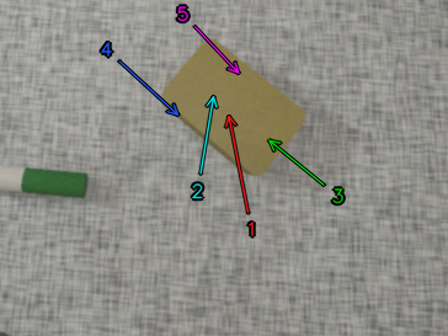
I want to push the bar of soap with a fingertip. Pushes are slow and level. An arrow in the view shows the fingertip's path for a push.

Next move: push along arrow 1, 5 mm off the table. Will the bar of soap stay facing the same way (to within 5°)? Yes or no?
No
